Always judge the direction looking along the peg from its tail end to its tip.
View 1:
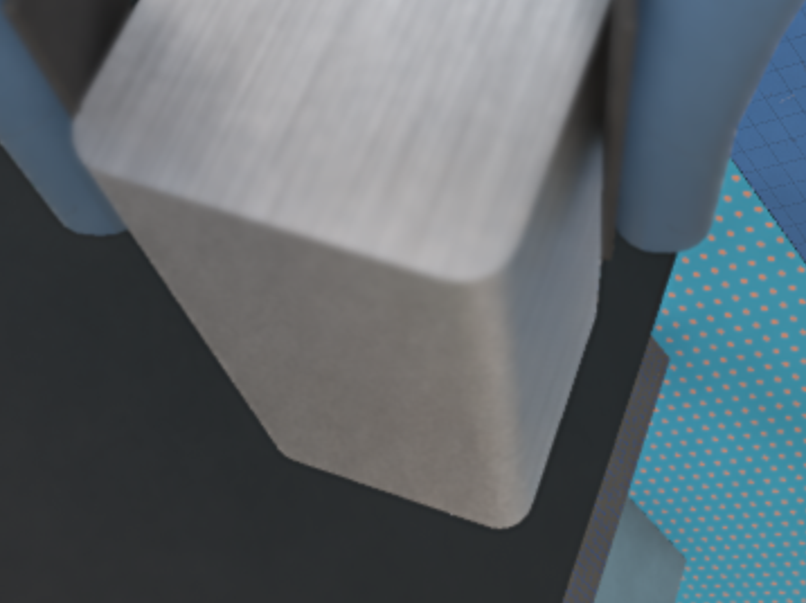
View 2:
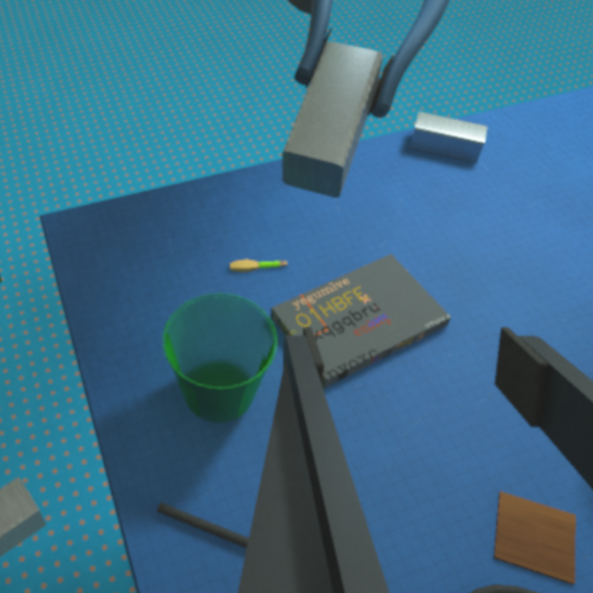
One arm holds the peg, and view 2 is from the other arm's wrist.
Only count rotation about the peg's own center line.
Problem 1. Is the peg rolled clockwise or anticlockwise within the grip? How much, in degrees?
17° clockwise
